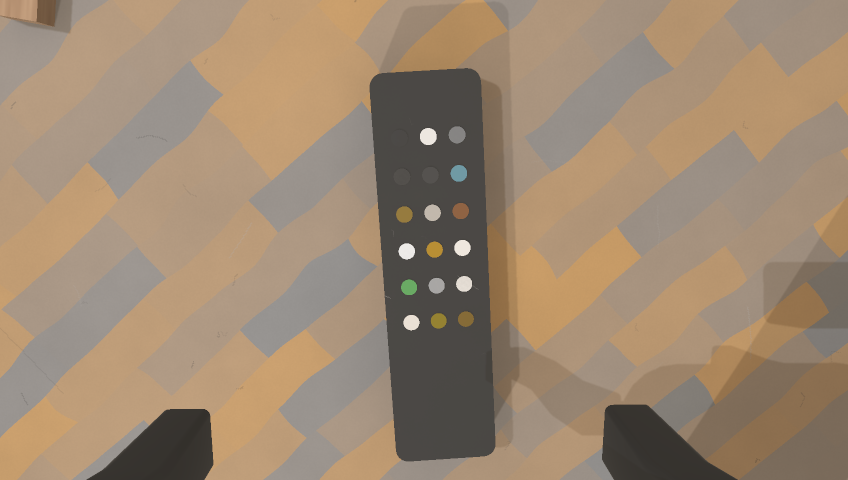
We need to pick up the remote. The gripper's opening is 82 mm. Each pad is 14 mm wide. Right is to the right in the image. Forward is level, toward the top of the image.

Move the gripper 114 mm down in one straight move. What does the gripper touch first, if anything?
Nothing

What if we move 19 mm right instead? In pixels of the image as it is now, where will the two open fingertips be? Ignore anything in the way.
[304, 438] and [693, 433]

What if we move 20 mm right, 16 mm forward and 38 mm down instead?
[330, 309] and [635, 307]

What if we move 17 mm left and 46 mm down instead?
[205, 357] and [494, 355]
